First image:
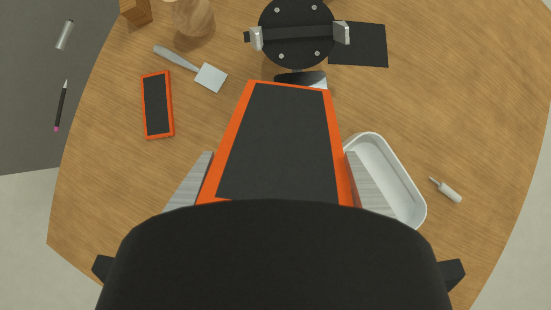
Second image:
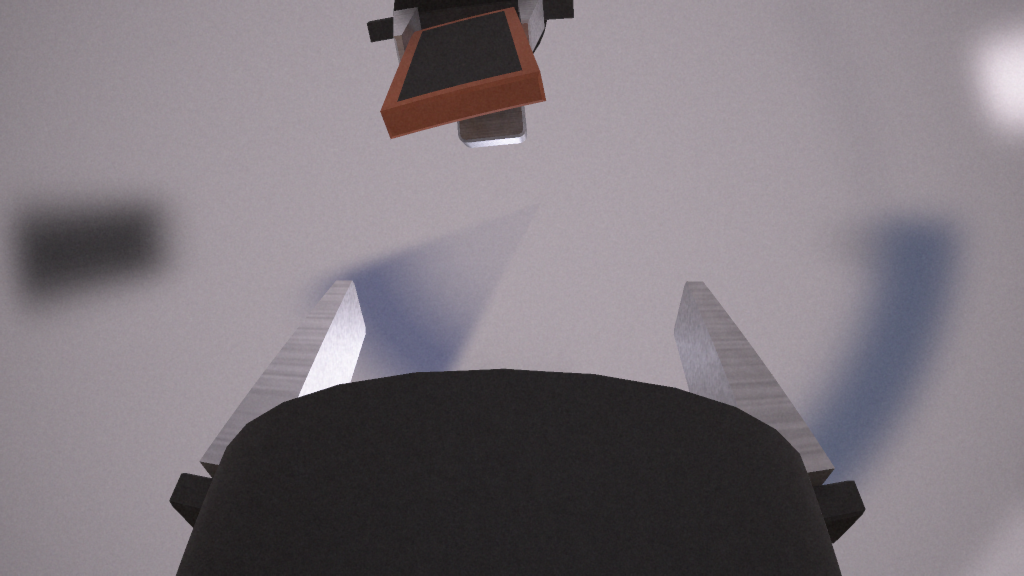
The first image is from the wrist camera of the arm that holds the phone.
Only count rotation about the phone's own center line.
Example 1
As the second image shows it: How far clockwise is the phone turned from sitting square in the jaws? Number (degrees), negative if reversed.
-7
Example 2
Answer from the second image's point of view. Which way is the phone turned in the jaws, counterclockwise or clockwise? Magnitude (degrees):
counterclockwise, 7°
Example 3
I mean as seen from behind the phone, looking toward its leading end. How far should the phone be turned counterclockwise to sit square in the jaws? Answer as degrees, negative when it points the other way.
7
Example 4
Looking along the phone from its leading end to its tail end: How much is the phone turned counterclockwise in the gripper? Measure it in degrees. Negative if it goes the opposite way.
7
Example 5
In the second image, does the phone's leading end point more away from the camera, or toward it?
toward
